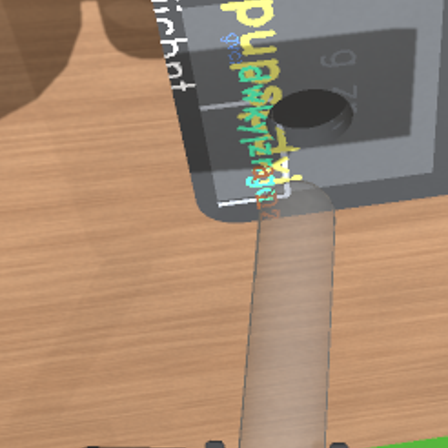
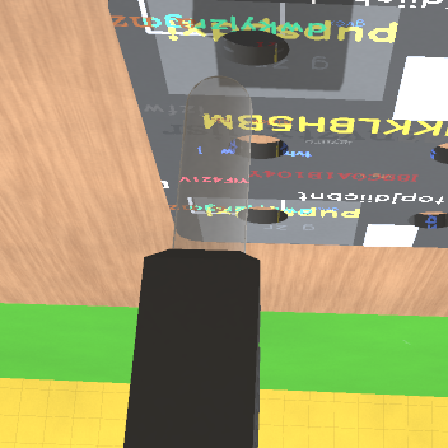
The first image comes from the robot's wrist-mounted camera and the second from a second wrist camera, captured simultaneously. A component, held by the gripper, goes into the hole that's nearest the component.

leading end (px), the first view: [299, 188]
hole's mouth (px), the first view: [309, 119]
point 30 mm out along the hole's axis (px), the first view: [355, 363]
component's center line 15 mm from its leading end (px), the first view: [291, 309]
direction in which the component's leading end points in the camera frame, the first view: [0.00, -0.85, 0.53]
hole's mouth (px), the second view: [252, 48]
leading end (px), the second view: [220, 83]
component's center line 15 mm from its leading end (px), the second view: [213, 187]
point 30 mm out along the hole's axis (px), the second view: [241, 276]
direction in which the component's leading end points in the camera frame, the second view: [0.00, -0.85, 0.53]
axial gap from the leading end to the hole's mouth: 6 mm
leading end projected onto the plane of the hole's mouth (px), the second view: [223, 38]
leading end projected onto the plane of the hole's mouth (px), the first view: [291, 143]
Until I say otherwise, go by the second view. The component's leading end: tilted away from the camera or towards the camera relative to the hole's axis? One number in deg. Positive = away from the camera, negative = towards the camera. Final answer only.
11
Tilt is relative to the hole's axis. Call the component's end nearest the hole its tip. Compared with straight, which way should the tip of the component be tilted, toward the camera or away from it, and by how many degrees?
Toward the camera, 11°
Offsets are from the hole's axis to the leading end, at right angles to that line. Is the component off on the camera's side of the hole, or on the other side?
the camera's side
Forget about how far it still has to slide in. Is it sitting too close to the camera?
Yes
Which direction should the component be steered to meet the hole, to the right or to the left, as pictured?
It should be steered to the right.
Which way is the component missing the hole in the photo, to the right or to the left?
It's missing it to the left.
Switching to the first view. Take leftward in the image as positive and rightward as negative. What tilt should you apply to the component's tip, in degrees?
11°
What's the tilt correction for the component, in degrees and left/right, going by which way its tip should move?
11° left
